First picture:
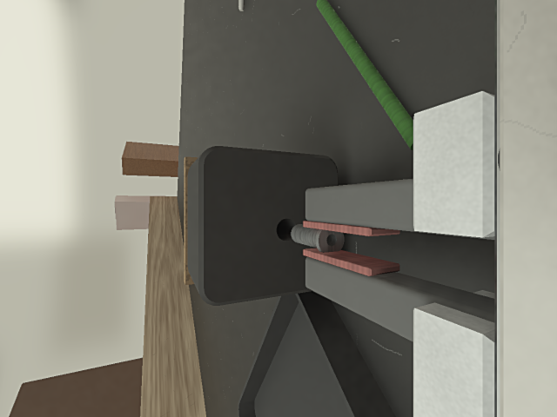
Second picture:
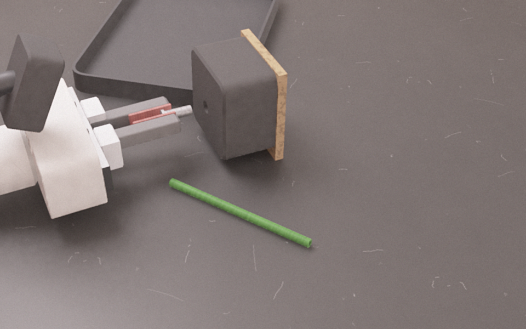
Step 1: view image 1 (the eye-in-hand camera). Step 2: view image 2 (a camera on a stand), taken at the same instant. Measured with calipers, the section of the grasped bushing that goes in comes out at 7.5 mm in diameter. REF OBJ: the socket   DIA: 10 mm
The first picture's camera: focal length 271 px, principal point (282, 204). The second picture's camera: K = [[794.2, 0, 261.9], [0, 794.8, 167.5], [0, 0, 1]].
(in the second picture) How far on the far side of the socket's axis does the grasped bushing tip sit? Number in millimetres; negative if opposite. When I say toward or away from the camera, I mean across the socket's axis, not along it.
1
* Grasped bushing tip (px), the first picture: (299, 233)
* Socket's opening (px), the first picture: (286, 229)
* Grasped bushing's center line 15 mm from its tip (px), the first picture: (319, 237)
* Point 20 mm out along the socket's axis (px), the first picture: (309, 234)
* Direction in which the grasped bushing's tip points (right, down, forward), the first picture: [-0.42, 0.00, 0.91]
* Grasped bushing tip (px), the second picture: (190, 110)
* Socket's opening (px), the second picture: (205, 106)
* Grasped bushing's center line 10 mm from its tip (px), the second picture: (177, 113)
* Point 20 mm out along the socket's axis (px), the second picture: (180, 112)
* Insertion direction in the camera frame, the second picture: [0.91, -0.25, 0.33]
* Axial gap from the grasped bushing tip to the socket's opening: 12 mm
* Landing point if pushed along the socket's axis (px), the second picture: (205, 106)
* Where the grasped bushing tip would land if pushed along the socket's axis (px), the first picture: (286, 230)
